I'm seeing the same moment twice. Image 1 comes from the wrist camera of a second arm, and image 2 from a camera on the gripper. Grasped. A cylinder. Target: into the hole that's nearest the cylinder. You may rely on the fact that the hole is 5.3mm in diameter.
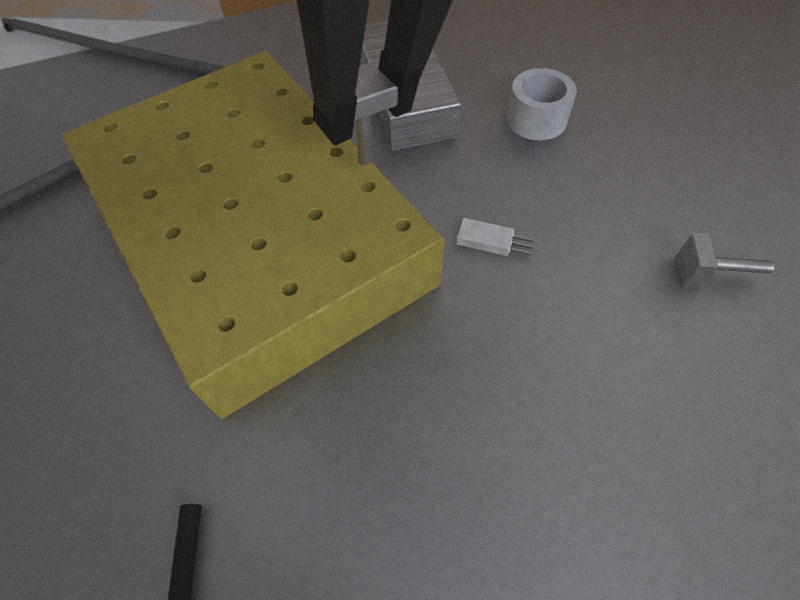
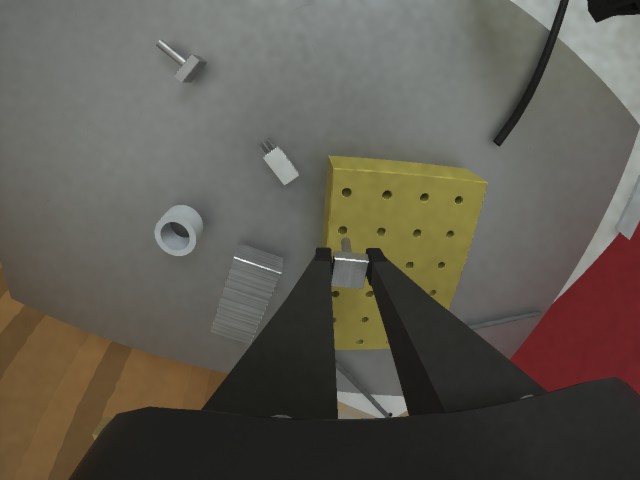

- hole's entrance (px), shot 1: (367, 186)
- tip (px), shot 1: (364, 160)
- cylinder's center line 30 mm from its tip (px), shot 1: (362, 86)
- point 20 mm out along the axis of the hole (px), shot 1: (363, 146)
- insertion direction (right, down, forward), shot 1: [0.03, 0.52, 0.86]
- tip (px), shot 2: (345, 241)
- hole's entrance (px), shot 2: (342, 230)
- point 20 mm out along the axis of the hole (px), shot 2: (347, 247)
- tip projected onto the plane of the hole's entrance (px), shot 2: (342, 230)
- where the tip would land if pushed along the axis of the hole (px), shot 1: (367, 186)
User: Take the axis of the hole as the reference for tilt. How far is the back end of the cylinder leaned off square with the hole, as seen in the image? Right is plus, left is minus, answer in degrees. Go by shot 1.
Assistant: 4°
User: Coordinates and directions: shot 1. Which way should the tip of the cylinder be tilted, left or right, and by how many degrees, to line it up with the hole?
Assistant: Right, 4 degrees
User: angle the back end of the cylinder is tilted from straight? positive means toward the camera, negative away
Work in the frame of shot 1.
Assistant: -3°
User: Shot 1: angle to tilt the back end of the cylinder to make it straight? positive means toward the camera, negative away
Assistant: +3°
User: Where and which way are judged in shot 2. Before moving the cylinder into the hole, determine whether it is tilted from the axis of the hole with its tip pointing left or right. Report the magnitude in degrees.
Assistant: right, 5°
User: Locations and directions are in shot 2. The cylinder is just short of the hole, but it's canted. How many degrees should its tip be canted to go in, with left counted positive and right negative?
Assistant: +5°
